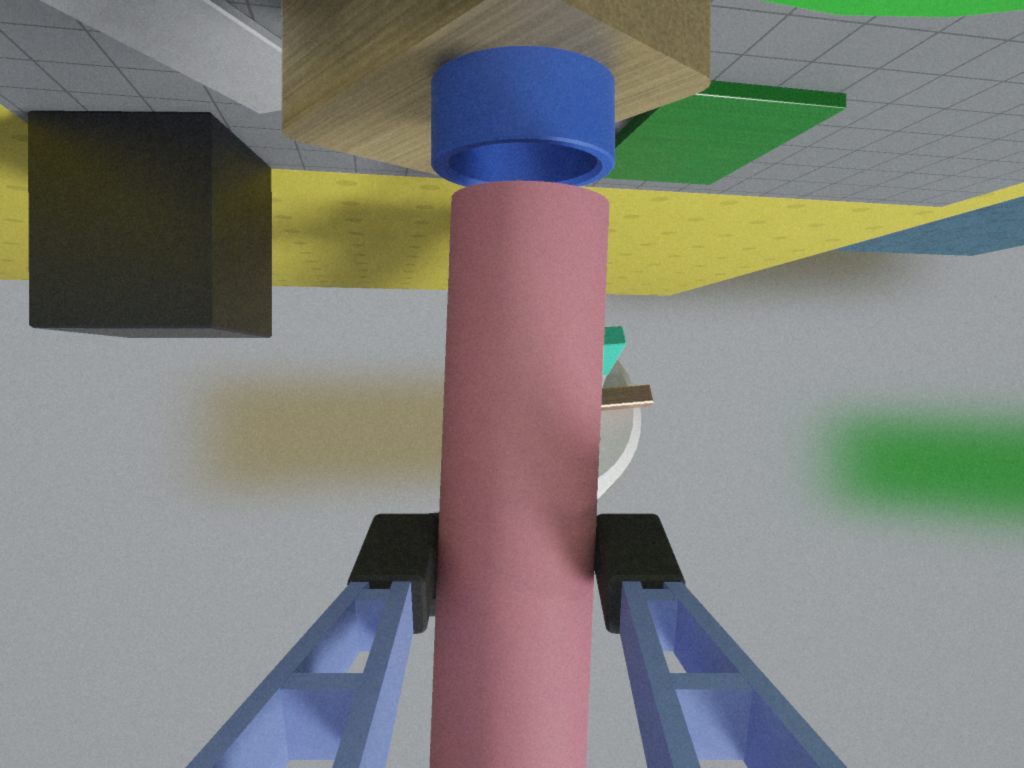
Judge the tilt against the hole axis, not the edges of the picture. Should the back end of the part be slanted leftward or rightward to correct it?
It should be slanted rightward.
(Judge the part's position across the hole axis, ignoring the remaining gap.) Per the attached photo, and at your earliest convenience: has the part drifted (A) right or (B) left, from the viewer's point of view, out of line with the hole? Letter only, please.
A
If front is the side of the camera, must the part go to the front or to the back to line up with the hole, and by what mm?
To the back, 8.0 mm.
